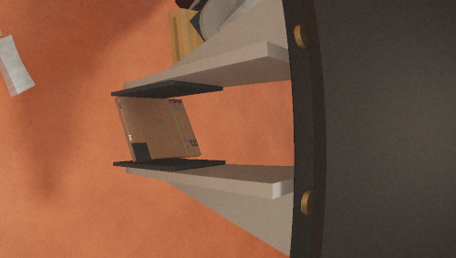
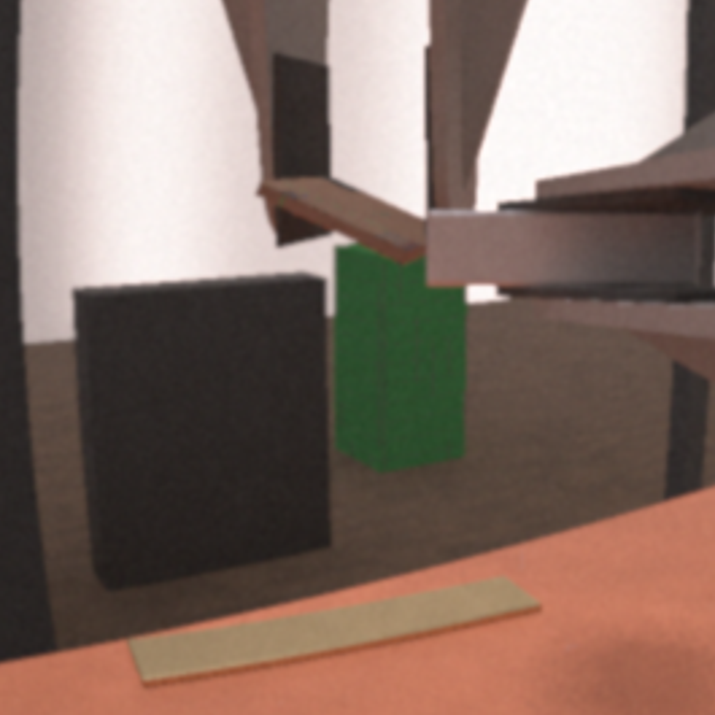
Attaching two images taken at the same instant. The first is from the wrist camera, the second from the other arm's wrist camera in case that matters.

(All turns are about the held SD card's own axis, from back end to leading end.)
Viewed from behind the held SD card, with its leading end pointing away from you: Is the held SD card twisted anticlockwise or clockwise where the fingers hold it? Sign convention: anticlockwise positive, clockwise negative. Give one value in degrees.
24.0
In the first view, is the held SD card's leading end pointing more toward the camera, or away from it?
away
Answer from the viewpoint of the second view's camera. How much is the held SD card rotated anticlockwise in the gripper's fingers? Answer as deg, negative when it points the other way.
-24.0
